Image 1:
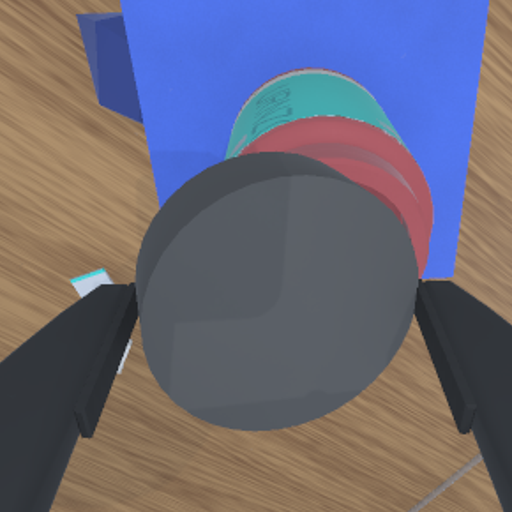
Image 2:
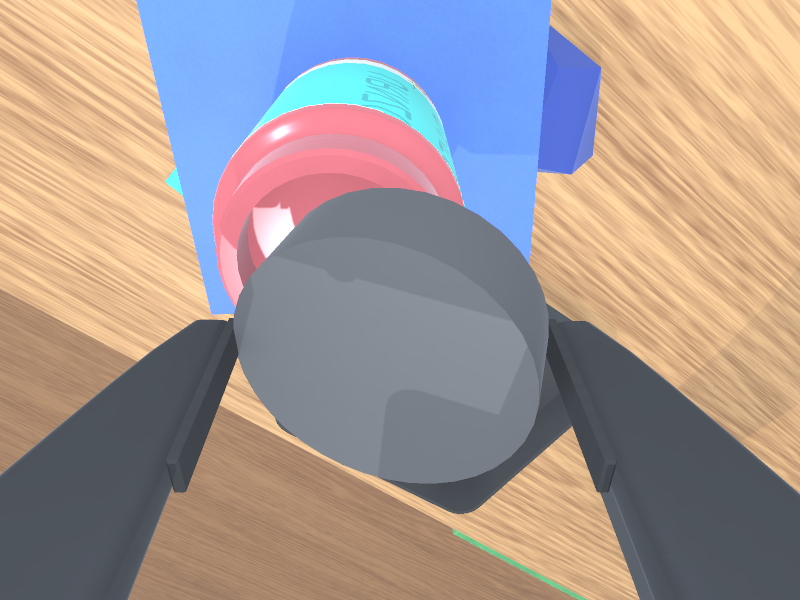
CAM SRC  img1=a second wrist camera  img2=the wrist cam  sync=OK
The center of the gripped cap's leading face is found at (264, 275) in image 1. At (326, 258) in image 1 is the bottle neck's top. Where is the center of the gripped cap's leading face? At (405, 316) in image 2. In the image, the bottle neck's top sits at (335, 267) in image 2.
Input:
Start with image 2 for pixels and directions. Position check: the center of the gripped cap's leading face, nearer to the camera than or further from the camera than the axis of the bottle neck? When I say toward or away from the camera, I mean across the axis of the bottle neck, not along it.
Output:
Further
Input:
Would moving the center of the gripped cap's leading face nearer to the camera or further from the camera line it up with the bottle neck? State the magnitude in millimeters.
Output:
Nearer, 2.2 mm
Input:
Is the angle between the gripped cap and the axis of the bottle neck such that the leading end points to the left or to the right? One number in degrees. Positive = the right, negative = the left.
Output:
16
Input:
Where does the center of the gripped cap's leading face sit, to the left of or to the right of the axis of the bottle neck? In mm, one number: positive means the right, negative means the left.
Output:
13.4
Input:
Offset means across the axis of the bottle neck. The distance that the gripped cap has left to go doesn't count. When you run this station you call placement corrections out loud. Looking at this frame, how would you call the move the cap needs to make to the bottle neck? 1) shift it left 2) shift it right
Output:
1
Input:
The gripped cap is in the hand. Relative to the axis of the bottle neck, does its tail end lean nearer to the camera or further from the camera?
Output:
Further
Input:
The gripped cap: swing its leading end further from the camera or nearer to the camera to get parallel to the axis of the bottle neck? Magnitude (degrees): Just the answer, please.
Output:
Further, 7°
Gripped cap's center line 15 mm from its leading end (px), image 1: (288, 313)
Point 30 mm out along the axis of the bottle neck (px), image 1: (341, 347)
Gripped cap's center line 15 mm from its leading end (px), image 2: (379, 373)
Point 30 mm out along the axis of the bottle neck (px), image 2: (317, 363)
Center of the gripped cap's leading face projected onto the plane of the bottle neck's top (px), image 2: (404, 282)
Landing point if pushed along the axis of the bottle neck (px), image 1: (265, 245)
